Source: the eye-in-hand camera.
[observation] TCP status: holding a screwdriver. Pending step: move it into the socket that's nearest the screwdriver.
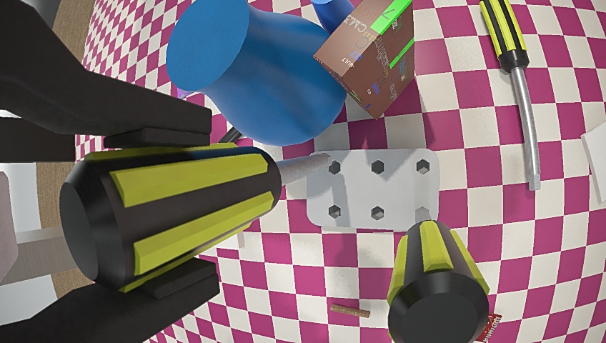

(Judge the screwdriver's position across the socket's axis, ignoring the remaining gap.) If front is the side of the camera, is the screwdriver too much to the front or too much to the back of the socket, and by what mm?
Too much to the front, 1.3 mm.

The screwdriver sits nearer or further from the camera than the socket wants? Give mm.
Nearer, 1.3 mm.

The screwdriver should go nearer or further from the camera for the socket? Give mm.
Further, 1.3 mm.

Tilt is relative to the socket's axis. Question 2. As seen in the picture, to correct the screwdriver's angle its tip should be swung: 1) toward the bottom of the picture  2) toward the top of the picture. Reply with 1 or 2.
1

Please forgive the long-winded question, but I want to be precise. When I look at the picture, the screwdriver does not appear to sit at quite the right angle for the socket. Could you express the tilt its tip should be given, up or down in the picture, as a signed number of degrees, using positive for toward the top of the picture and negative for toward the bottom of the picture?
-5°

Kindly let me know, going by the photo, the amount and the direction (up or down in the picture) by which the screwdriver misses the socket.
Up, 4.1 mm

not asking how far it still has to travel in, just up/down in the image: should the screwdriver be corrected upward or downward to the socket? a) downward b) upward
a

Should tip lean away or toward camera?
toward
